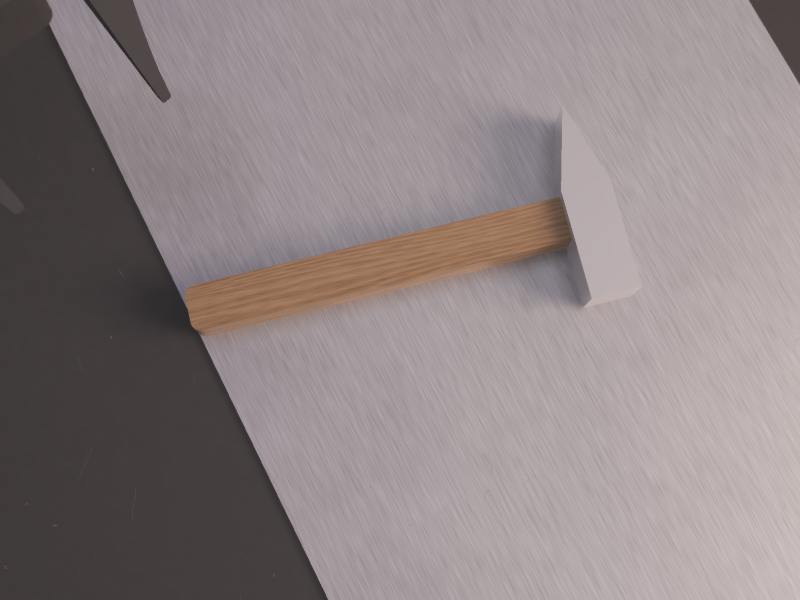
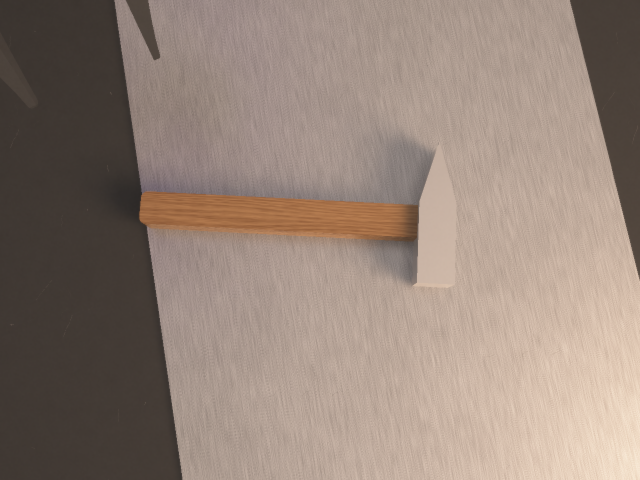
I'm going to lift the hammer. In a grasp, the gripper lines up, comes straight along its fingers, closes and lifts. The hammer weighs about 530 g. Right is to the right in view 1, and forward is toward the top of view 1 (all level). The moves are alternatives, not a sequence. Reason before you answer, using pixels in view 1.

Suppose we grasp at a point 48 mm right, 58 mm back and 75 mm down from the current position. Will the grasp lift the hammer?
Open fingertips: (154, 350) and (275, 253)
Their height above the table: 11 mm
Way in: clear.
The fingers overlap it by 15 mm from their tips.
They only catch its edge, so the first finger pushes it aside.
Answer: No

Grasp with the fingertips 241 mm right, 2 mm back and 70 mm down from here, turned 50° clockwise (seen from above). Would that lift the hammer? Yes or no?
Open fingertips: (504, 184) and (653, 212)
Their height above the table: 16 mm
Way in: clear.
The fingers overlap it by 20 mm from their tips.
Width at the pads: 33 mm
Once gripped, the pads press on it about 10° from head-on.
Weight: about 530 g
Center of mass: (566, 227)
The pads can hold that.
Answer: Yes

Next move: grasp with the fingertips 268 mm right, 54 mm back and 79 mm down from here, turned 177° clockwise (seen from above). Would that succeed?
Open fingertips: (574, 348) and (681, 247)
Their height above the table: 7 mm
Way in: clear.
The fingers overlap it by 5 mm from their tips.
They only catch its edge, so the first finger pushes it aside.
Answer: No.

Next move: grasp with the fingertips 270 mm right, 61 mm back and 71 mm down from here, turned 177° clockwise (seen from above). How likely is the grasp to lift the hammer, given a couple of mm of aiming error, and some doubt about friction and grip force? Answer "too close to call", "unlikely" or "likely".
Open fingertips: (582, 358) and (690, 255)
Their height above the table: 15 mm
Way in: clear.
Between the pads: nothing. They close 3 mm short of it.
Answer: unlikely

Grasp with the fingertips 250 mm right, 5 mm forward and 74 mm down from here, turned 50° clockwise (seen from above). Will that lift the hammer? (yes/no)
Open fingertips: (518, 174) and (666, 201)
Their height above the table: 11 mm
Way in: clear.
The fingers overlap it by 27 mm from their tips.
Width at the pads: 27 mm
Once gripped, the pads press on it about 10° from head-on.
Weight: about 530 g
Center of mass: (566, 227)
The pads can hold that.
Answer: yes
